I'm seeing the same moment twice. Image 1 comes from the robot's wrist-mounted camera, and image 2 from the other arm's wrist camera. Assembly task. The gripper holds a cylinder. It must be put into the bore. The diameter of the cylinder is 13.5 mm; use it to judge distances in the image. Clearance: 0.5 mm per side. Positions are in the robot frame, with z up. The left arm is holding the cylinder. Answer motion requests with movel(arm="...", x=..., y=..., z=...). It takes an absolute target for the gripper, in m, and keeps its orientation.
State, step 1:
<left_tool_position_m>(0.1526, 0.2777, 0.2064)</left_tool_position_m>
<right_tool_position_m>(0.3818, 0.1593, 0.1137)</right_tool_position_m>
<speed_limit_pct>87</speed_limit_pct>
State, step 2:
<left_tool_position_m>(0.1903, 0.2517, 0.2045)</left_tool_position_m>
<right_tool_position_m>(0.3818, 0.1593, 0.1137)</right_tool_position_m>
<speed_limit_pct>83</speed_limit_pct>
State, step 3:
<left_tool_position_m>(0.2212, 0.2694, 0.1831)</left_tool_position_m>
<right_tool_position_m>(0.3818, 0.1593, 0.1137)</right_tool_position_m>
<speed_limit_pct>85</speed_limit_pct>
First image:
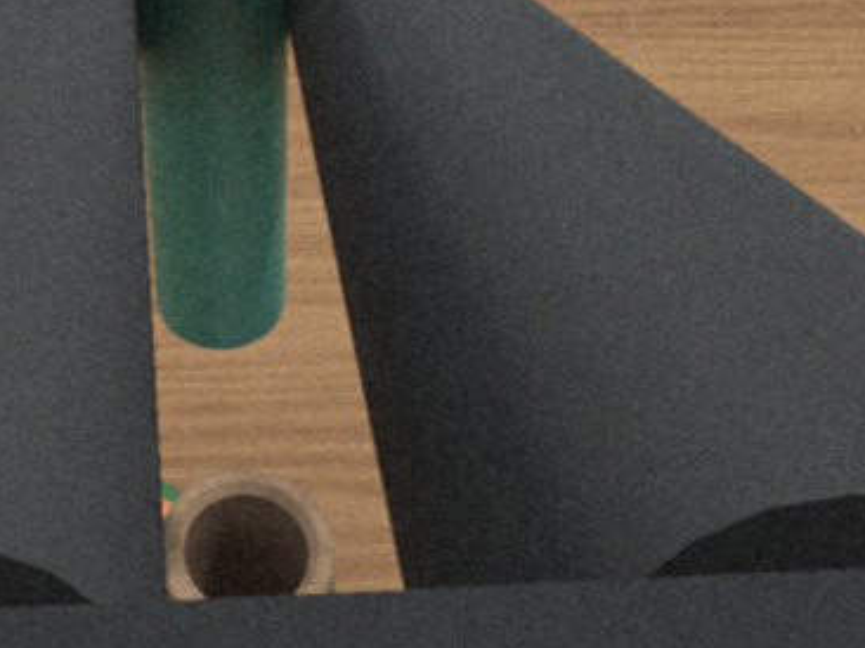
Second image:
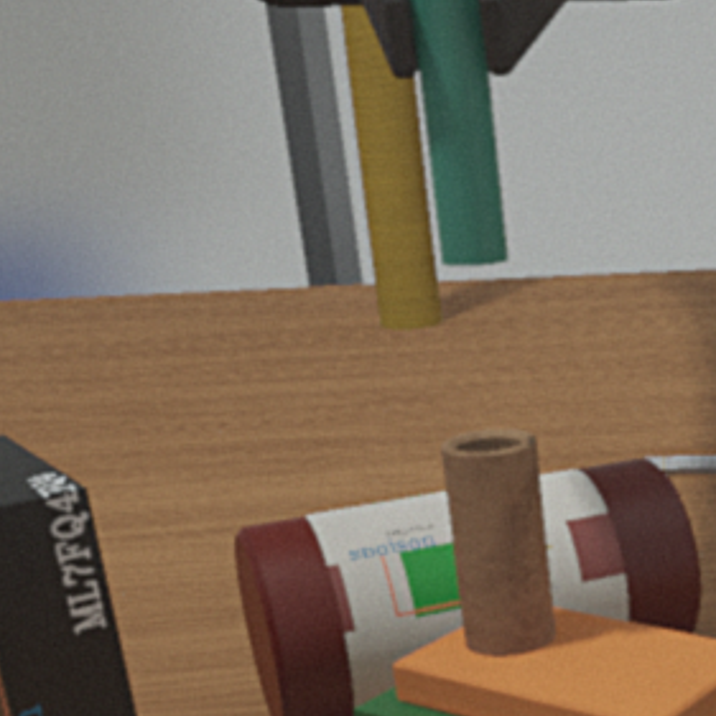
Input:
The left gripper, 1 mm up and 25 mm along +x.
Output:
movel(arm="left", x=0.2462, y=0.2694, z=0.1841)

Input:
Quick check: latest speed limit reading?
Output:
85%

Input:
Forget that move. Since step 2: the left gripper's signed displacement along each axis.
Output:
(0.0309, 0.0177, -0.0214)
